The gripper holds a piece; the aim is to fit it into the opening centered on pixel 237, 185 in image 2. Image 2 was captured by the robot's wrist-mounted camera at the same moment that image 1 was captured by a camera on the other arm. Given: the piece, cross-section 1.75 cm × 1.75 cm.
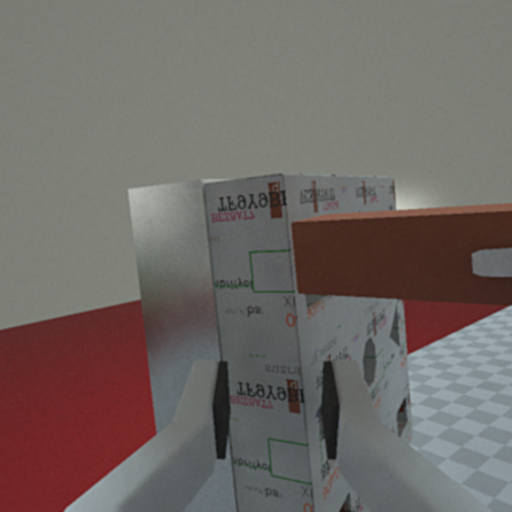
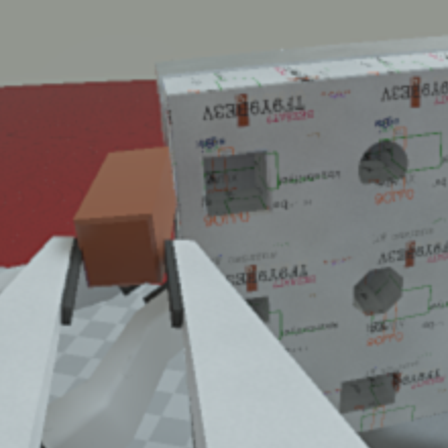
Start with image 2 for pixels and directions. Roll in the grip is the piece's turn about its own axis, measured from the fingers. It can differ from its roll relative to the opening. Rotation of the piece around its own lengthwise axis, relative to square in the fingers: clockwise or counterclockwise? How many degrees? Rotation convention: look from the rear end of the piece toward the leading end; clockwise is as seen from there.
10° counterclockwise
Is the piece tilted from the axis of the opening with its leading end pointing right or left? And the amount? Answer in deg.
8° right
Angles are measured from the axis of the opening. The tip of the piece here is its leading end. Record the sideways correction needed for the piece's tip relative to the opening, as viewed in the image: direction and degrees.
Left, 8°
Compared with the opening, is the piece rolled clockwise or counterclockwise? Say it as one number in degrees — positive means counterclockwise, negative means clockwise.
+2
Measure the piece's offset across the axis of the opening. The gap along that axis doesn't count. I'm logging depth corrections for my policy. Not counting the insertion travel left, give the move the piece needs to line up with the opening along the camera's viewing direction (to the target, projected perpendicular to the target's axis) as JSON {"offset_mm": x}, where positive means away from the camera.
{"offset_mm": 14.7}
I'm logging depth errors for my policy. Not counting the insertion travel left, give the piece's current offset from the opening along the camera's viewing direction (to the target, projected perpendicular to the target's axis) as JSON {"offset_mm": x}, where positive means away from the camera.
{"offset_mm": -14.7}
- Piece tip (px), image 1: (309, 252)
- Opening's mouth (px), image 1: (317, 271)
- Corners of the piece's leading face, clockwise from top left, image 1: (290, 225), (321, 218), (326, 275), (296, 288)
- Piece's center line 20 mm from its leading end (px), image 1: (385, 251)
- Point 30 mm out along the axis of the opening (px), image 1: (414, 269)
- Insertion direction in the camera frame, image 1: [-0.87, 0.05, 0.48]
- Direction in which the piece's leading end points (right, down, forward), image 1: [-0.80, 0.02, 0.60]
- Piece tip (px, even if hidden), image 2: (143, 176)
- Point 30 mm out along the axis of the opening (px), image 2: (254, 223)
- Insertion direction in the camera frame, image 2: [0.01, -0.28, 0.96]
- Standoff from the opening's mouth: 10.0 mm
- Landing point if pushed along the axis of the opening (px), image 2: (142, 166)
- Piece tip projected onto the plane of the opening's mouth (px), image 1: (274, 253)
